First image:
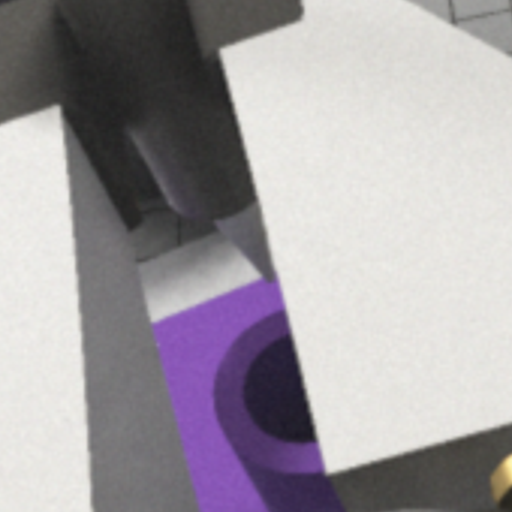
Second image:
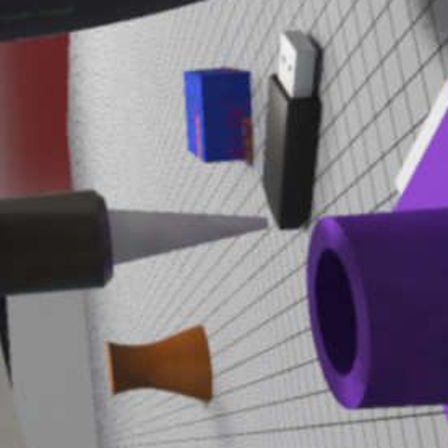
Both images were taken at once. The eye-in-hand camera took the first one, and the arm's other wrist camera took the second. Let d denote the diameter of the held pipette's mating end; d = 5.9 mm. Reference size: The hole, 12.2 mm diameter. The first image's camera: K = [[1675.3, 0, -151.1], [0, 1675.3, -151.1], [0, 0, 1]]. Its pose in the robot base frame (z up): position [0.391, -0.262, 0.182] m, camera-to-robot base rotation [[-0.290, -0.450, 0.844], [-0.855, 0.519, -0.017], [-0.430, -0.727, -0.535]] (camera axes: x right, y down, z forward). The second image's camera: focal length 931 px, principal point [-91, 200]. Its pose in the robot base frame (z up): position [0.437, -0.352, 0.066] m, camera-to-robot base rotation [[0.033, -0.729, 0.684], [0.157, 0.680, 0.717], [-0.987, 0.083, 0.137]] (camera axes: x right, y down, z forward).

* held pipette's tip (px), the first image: [270, 277]
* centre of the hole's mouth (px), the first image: [305, 385]
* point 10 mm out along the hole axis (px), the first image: [274, 325]
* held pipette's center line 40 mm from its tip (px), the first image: [128, 10]
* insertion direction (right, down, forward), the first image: [0.43, 0.73, 0.54]
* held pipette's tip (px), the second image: [267, 222]
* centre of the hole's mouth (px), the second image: [334, 311]
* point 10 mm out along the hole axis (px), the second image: [225, 318]
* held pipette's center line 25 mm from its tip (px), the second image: [15, 246]
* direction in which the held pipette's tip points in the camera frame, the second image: [0.98, -0.10, -0.14]
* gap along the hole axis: 5 mm
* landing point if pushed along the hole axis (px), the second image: [314, 219]
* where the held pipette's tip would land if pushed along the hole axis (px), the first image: [284, 304]
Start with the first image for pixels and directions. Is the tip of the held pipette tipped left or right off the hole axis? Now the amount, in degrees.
right, 1 deg
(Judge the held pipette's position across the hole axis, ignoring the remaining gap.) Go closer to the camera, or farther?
Closer.
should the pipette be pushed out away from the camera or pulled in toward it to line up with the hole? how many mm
pulled in toward the camera, 9 mm
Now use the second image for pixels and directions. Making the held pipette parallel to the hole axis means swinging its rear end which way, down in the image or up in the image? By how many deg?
up, 1 deg
